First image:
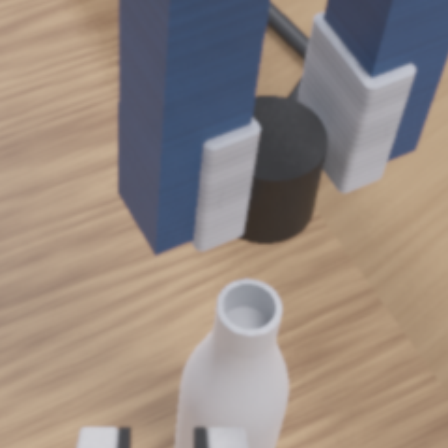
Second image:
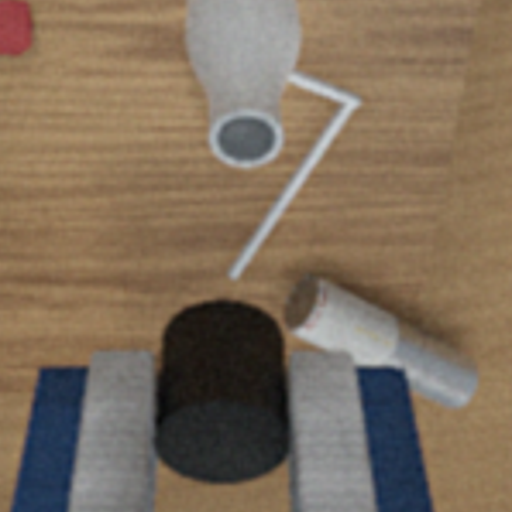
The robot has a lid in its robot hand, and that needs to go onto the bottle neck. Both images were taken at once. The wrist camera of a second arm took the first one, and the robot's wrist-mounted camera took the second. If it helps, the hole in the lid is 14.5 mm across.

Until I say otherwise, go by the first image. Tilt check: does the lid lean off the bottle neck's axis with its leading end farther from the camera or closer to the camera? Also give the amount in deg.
Closer, 1°

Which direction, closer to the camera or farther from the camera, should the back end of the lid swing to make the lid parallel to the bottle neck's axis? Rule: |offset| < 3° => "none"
none

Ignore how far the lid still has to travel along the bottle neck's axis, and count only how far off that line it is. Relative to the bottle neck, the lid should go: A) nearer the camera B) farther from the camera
B

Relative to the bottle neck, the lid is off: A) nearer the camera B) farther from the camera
A

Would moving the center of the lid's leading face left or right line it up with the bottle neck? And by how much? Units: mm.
Right, 1 mm

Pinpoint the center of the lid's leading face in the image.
[262, 202]

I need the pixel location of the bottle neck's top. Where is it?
[249, 306]

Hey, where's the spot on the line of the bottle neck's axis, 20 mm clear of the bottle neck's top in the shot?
[259, 250]

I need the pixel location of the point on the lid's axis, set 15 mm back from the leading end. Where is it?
[270, 144]

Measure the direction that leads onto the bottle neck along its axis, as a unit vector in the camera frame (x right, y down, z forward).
[-0.03, 0.57, 0.82]

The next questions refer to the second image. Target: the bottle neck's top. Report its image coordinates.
[246, 139]

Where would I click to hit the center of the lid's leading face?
[222, 340]

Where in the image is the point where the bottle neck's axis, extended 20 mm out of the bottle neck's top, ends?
[249, 216]

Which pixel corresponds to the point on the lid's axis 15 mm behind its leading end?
[222, 432]

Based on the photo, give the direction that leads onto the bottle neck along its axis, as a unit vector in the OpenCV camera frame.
[0.00, -0.58, 0.81]

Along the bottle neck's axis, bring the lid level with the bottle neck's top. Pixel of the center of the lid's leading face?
[223, 155]

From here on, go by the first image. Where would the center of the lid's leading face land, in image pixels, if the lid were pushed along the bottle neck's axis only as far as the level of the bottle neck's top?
[240, 328]

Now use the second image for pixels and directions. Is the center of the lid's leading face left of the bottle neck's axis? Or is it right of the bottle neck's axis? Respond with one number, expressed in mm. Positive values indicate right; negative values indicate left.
-4

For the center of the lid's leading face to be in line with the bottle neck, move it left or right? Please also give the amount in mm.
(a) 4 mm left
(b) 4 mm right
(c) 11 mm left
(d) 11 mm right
b
